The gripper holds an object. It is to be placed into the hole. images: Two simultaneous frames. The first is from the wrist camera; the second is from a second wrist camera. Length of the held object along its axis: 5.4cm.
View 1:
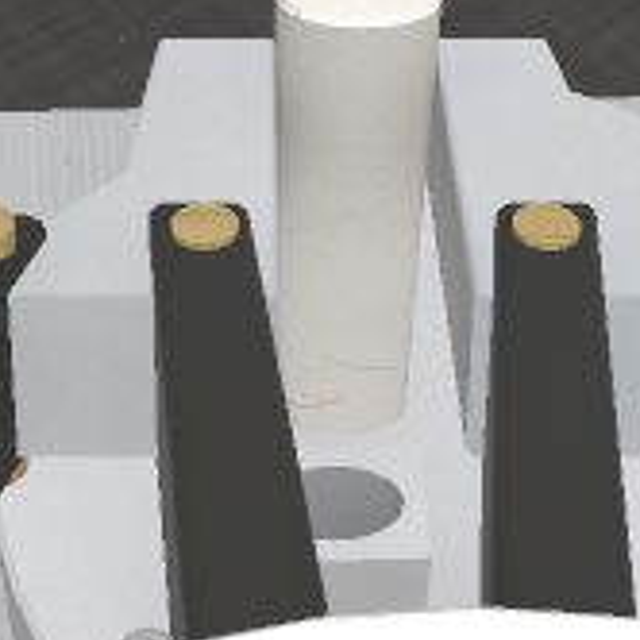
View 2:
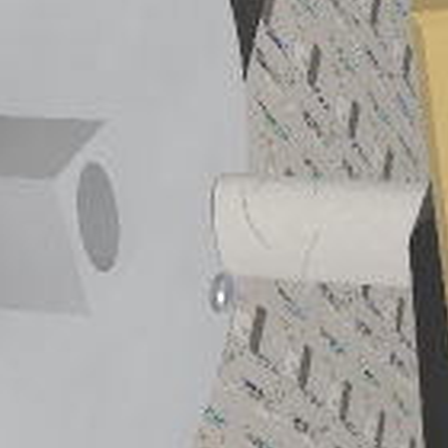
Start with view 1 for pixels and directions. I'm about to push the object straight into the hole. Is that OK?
No. Turn the object 2° counterclockwise, as seen from its rear end. Then guide it straight in.

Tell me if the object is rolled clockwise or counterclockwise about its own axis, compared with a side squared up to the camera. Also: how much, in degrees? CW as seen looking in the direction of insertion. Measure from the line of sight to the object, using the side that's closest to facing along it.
counterclockwise, 5°

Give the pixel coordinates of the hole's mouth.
(332, 502)

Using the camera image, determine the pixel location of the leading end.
(337, 407)

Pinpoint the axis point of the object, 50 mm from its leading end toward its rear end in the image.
(357, 29)

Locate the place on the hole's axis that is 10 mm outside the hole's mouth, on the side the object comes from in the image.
(336, 444)

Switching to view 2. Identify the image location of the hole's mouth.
(98, 217)

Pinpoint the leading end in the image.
(225, 223)

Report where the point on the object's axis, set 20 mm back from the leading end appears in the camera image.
(394, 234)

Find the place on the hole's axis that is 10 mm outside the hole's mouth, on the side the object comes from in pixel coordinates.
(178, 222)

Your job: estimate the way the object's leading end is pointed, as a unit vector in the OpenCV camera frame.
[-0.97, -0.01, 0.26]

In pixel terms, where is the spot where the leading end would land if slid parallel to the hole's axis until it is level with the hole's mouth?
(99, 216)

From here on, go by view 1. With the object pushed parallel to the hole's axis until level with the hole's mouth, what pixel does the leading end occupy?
(332, 500)
